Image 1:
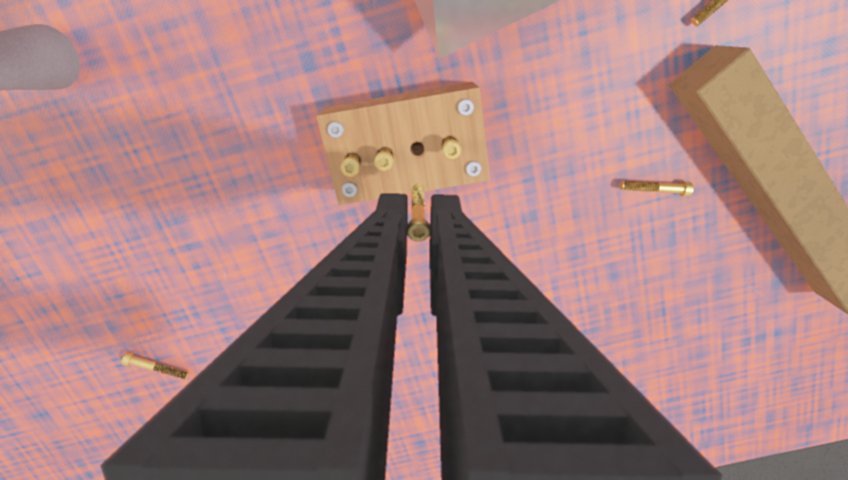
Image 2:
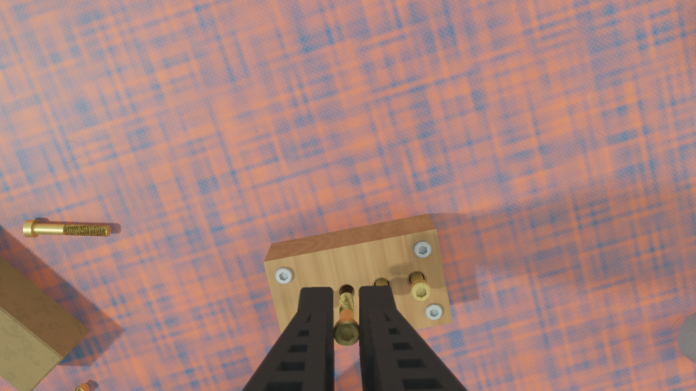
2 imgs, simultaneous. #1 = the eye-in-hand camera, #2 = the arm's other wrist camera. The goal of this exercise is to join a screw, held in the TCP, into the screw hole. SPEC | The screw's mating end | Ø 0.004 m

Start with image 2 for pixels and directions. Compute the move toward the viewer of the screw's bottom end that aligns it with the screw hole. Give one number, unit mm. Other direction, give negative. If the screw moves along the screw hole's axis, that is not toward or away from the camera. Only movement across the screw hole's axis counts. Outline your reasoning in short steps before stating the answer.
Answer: Image 2: tip at (346, 299), screw hole at (346, 292)
Image 1: tip at (417, 189), screw hole at (417, 149)
Let g be the gap along the axis, d the offset away from image 2's camera, and s the offset to the right in image 2
s ≈ -0.1 mm
In image 2 it looks 1.8 mm out along the axis: 0.39 g + 0.92 d = 1.8
In image 1 it looks 12.3 mm out along the axis: 0.23 g - 0.97 d - 0.12 s = 12.3
Solving: g = 22.1 mm, d = -7.4 mm
=> -7.4
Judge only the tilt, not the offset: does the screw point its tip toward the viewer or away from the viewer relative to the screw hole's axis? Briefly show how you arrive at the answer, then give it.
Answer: If it were straight, the screw would be seen about 23° from end-on
It's seen about 17° from end-on
Its tail end leans 23 - 17 = 6° toward the viewer, so its tip points away from the viewer
=> Away
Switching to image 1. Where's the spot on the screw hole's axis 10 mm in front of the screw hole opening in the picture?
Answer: (417, 156)
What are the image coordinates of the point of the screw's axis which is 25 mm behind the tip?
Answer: (418, 226)
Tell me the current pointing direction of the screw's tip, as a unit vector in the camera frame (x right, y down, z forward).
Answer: [-0.02, -0.50, 0.86]
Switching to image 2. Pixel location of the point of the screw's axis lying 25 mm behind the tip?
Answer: (346, 329)
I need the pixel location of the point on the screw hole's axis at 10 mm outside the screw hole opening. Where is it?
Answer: (346, 305)
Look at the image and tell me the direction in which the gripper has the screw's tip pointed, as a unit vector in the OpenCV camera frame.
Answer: [0.00, -0.11, 0.99]
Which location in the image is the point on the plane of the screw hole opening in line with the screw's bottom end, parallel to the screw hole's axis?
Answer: (347, 271)
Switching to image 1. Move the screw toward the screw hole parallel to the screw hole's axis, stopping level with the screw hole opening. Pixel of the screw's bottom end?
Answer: (416, 170)
